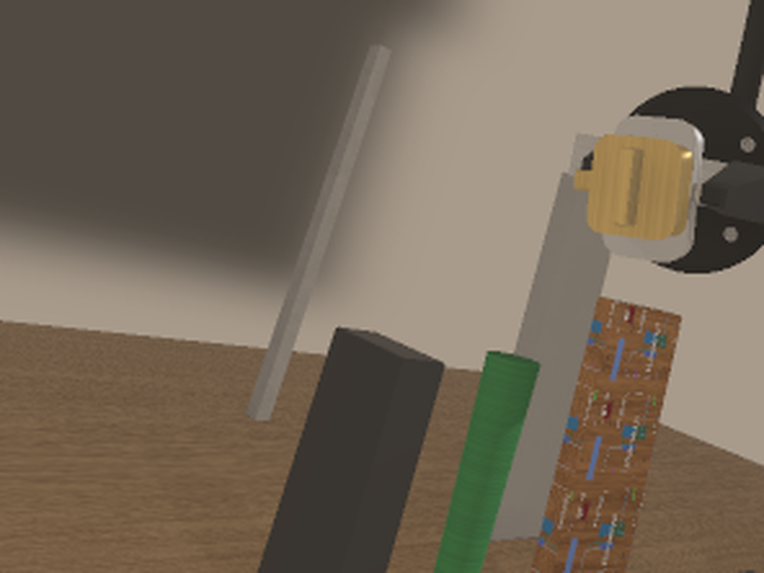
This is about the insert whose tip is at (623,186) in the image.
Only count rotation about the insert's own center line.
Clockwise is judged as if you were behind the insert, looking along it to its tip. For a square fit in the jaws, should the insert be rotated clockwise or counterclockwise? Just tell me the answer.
Counterclockwise
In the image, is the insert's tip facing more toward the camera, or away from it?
Toward
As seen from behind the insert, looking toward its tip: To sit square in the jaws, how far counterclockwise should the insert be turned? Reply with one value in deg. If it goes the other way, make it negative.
6
